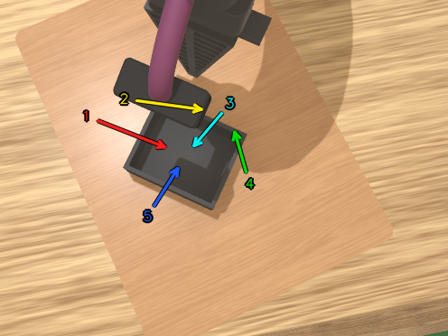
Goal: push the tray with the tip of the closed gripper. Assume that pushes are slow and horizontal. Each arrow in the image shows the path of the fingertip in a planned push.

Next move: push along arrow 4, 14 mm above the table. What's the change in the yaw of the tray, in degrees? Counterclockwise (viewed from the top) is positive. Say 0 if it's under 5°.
21
